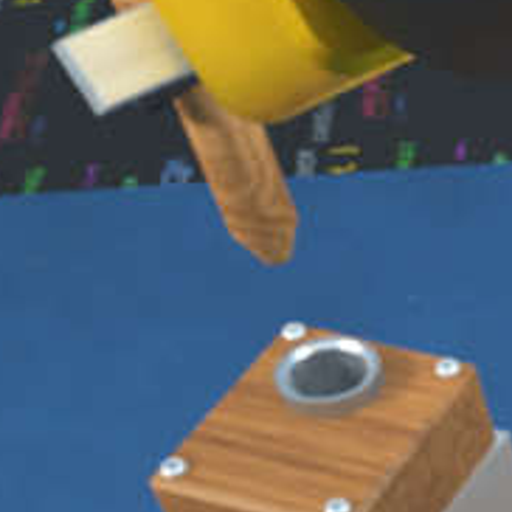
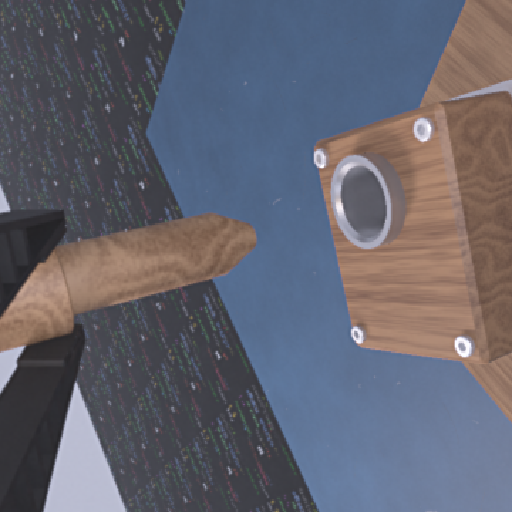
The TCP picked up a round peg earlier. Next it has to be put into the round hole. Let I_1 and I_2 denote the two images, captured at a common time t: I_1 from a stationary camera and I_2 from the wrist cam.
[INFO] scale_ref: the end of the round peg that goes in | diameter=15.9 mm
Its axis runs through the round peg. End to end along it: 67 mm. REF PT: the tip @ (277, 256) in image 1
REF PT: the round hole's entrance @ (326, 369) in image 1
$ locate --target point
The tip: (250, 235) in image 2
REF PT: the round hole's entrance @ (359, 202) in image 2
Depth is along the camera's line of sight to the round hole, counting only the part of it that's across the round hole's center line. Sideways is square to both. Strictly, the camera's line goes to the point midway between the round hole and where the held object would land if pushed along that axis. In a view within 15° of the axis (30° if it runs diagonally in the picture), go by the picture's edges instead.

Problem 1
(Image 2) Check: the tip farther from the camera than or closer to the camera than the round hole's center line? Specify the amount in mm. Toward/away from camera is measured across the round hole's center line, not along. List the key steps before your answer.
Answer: Image 2: tip at (250, 235), round hole at (359, 202)
Image 1: tip at (277, 256), round hole at (326, 369)
Let g be the gap along the axis, d the offset away from image 2's camera, and s the offset downward in image 2
s ≈ 1.2 mm
In image 2 it looks 28.6 mm out along the axis: 0.8 g + 0.61 d = 28.6
In image 1 it looks -1.6 mm across the axis (right is positive): -0.77 d - 0.64 s = -1.6
Solving: g = 34.9 mm, d = 1.1 mm
Answer: 1.1 mm farther
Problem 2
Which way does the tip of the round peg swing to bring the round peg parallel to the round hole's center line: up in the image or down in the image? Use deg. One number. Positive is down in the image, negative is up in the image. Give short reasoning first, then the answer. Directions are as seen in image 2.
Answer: Tip at (250, 235)
50 mm back along its center line: (51, 284)
If it were straight, that would be at (54, 287)
The difference has a component of 3.4 px up in the image
At about 4.58 px/mm, that's 3.4 / 4.58 = 0.7 mm
Its rear end leans asin(0.7 / 50) = 1° that way, so its tip points down in the image
Answer: -1
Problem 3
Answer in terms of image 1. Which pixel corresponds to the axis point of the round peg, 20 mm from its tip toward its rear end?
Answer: (247, 183)
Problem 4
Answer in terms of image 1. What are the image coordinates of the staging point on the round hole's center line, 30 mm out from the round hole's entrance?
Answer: (290, 272)
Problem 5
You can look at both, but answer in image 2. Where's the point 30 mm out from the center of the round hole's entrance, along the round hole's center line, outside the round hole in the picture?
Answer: (268, 226)
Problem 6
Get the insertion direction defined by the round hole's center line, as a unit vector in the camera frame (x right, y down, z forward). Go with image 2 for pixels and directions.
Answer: [0.83, -0.27, 0.48]
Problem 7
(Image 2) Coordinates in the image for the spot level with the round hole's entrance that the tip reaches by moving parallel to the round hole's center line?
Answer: (358, 207)
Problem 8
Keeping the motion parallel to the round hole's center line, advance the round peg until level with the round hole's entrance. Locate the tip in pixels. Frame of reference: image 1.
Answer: (320, 371)
